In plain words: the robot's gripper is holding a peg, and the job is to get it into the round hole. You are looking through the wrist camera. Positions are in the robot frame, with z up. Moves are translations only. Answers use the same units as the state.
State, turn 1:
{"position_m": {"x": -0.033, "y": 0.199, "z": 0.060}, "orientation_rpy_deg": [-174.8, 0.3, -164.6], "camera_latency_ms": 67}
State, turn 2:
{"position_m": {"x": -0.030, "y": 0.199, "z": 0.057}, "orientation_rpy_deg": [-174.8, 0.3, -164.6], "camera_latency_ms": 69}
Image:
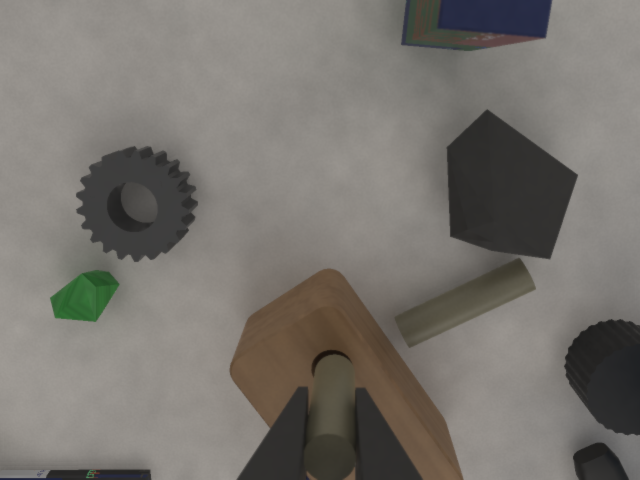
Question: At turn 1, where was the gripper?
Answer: {"x": -0.033, "y": 0.199, "z": 0.060}
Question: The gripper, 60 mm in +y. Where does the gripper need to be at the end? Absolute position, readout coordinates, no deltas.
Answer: {"x": -0.030, "y": 0.259, "z": 0.057}
